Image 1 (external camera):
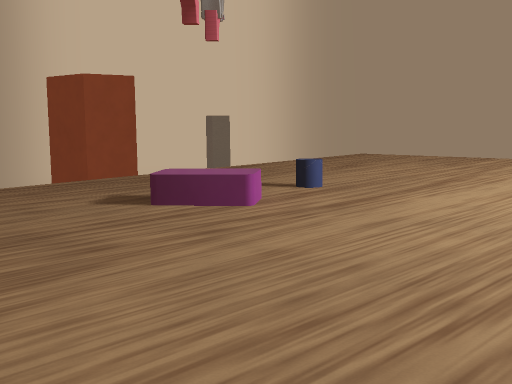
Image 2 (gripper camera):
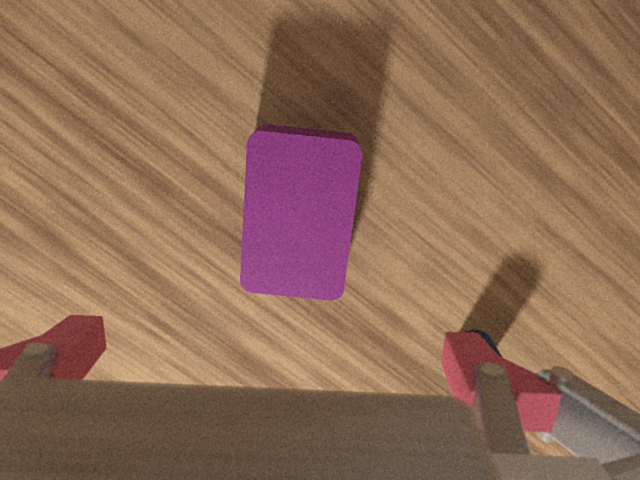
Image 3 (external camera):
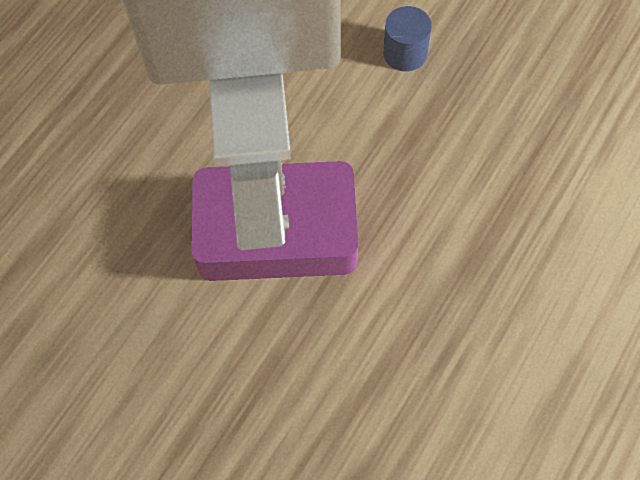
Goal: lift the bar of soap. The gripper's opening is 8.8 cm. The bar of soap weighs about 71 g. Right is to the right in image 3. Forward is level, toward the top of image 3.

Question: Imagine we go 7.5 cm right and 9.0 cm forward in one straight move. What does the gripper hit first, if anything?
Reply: Nothing
